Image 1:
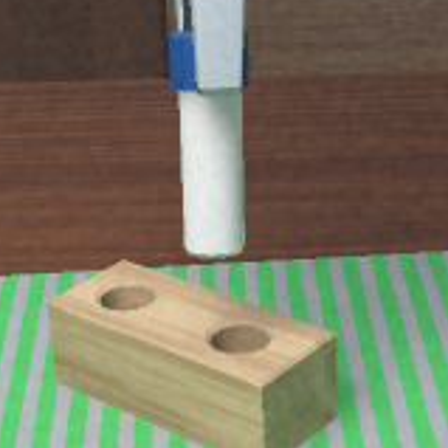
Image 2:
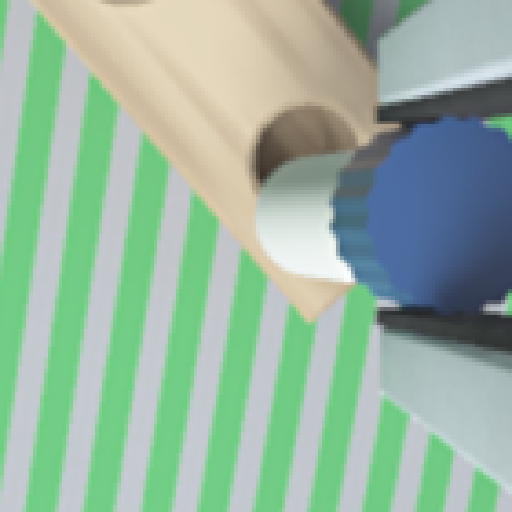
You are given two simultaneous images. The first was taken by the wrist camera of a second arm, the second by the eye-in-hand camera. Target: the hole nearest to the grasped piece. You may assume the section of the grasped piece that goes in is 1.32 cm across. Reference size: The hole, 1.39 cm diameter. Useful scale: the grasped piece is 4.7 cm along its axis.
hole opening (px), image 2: [309, 160]
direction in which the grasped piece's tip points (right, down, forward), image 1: [0.04, 0.93, 0.36]
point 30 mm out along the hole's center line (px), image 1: [234, 218]
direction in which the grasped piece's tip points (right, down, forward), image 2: [-0.28, 0.00, 0.96]

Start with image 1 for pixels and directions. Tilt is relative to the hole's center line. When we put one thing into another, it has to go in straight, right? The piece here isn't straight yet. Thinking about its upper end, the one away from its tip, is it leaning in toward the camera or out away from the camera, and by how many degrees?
Out away from the camera, 11 degrees.

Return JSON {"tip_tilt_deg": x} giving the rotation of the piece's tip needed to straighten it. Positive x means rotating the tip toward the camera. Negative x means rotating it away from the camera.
{"tip_tilt_deg": -11}

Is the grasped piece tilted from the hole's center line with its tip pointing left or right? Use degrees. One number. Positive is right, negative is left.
-1
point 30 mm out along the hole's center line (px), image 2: [369, 204]
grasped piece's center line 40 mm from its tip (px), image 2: [433, 215]
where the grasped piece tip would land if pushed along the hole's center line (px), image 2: [269, 180]
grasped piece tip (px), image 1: [215, 250]
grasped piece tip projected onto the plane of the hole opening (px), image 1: [220, 344]
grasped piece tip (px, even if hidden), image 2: [310, 216]
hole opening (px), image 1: [239, 336]

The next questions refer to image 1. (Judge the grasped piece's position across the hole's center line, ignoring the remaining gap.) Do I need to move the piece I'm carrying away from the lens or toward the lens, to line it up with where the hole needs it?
I need to move it away from the lens.

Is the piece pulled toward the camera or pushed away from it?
pulled
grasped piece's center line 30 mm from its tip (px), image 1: [210, 113]
